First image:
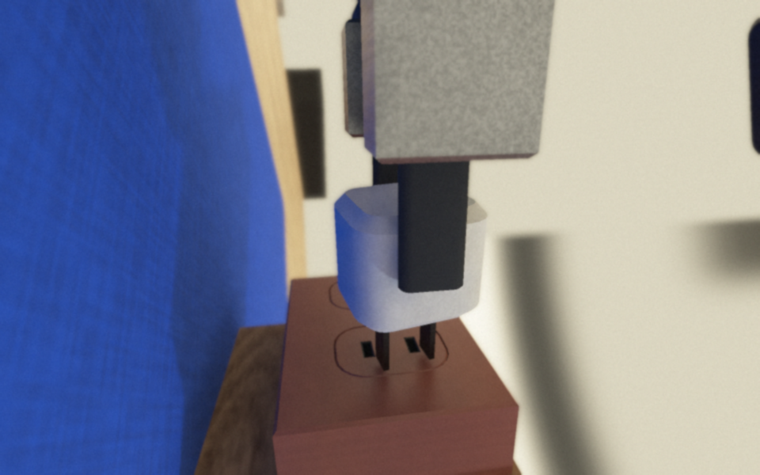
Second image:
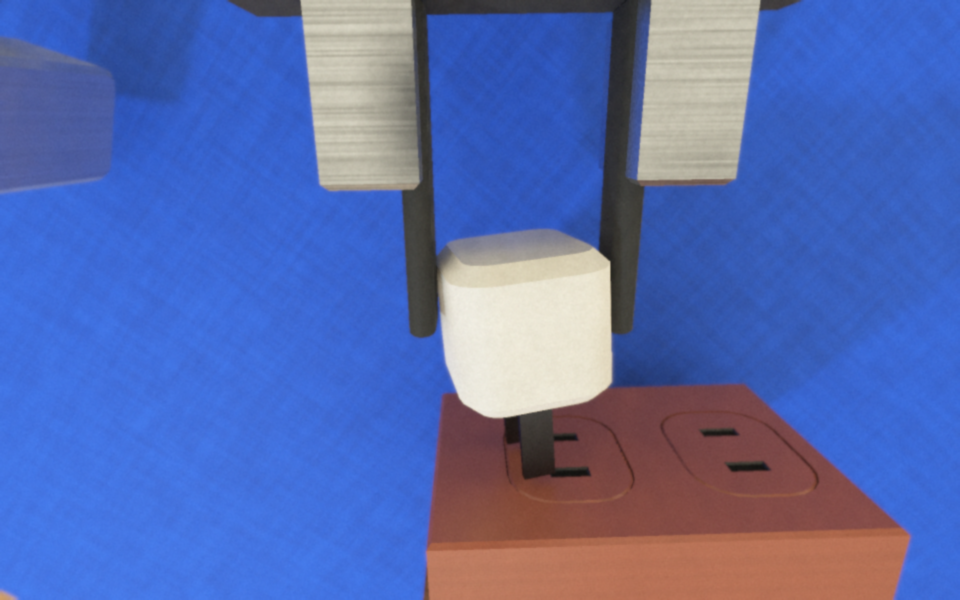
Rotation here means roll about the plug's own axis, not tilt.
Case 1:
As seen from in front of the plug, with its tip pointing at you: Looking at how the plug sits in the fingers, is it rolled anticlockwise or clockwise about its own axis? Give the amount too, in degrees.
Clockwise, 11 degrees
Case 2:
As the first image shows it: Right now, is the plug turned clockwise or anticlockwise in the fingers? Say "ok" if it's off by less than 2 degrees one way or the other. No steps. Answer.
Anticlockwise
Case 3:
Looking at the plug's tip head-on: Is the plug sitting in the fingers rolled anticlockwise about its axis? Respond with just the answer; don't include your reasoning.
No
